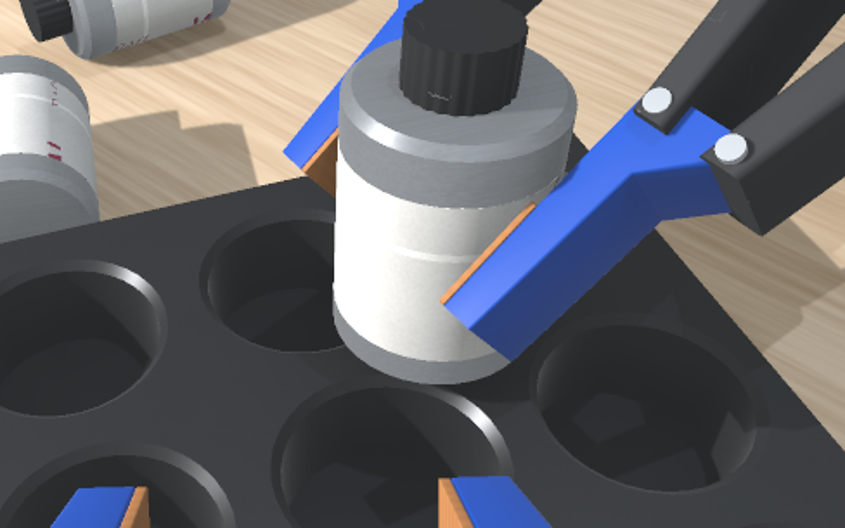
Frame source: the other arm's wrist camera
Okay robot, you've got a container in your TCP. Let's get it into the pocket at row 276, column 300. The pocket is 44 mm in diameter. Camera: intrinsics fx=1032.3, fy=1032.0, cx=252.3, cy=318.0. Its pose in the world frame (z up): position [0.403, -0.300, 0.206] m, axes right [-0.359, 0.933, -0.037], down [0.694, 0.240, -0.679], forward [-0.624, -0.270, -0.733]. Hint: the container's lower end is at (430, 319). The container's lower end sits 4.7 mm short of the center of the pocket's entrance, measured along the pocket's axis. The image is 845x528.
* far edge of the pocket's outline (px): (308, 214)
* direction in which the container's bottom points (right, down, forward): [0.03, 0.72, 0.69]
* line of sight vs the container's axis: 47 degrees
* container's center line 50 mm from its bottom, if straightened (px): (454, 133)
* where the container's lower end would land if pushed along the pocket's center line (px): (428, 333)

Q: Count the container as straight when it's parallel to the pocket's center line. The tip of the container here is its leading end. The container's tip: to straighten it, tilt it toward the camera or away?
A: Away, by 3°.

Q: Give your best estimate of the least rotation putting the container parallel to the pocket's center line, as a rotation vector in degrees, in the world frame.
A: [-1, 3, 0]

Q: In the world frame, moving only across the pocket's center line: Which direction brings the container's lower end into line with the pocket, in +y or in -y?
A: -y

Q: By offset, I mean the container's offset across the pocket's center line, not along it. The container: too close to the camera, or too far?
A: Too close

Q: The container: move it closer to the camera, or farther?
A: Farther

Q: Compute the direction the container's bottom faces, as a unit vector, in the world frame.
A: [0.06, 0.02, -1.00]
